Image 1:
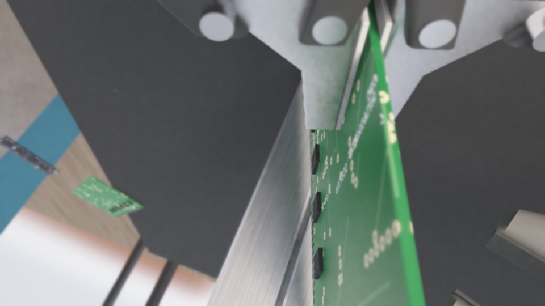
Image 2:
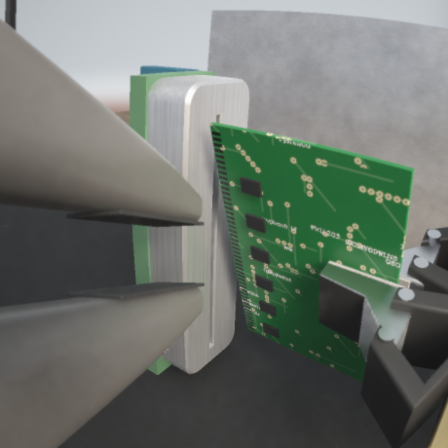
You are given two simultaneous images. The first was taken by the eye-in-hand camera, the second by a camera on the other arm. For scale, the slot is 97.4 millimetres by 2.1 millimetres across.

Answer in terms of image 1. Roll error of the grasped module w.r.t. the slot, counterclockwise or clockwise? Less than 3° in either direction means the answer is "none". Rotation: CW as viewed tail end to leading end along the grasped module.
counterclockwise
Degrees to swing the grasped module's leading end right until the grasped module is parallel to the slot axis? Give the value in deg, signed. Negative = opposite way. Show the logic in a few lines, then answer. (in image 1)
Leading end at [312, 178]
20 mm back along its center line: [324, 141]
If it were straight, that would be at [321, 140]
The difference has a component of 3.4 px right
At about 3.93 px/mm, that's 3.4 / 3.93 = 0.9 mm
Its tail end leans asin(0.9 / 20) = 3° that way, so its leading end points left
So: 3
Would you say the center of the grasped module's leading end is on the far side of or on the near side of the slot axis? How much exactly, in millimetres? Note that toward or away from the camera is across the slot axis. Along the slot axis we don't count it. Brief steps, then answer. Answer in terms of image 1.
Image 1: leading end at [312, 178], slot at [316, 185]
Image 2: leading end at [232, 244], slot at [213, 245]
Let g be the gap along the axis, d the offset away from image 1's camera, and s the offset to the right in image 1
s ≈ -1.6 mm
In image 1 it looks 1.7 mm out along the axis: 0.49 g + 0.87 d + 0.01 s = 1.7
In image 2 it looks 6.3 mm out along the axis: 0.84 g + 0.33 d - 0.43 s = 6.3
Solving: g = 7.6 mm, d = -2.3 mm
So: near side, 2.3 mm
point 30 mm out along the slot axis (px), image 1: [329, 129]
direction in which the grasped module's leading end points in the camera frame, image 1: [-0.04, 0.53, 0.85]
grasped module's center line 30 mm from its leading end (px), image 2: [303, 271]
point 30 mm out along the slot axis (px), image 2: [282, 271]
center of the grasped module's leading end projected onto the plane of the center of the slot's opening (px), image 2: [216, 238]
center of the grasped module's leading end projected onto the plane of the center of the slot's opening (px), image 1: [310, 190]
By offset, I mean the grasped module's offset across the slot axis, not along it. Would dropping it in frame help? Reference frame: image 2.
Yes
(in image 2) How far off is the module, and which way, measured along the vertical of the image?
2.7 mm toward the top
